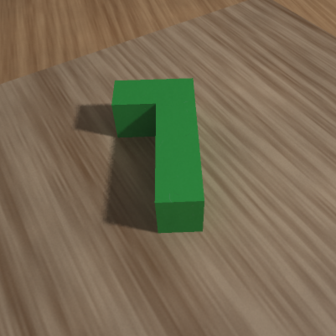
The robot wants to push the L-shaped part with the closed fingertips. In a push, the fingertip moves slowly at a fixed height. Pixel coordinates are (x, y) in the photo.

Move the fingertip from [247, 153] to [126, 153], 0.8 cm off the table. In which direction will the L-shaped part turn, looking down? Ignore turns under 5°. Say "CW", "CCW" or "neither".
CW
